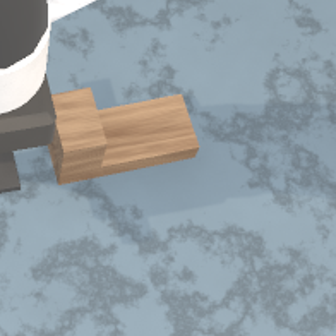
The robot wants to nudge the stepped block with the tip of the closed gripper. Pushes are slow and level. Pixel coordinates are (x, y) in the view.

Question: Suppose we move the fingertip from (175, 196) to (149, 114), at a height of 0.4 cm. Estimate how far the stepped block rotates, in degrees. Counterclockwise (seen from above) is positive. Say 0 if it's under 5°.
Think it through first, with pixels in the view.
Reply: In the view, it goes mostly up.
The center of mass is at (103, 136). Projected to the push's height, it's at (101, 145).
The push's line passes right of the center of mass.
Pushing up, right of the center of mass, turns it counterclockwise.
Answer: 43
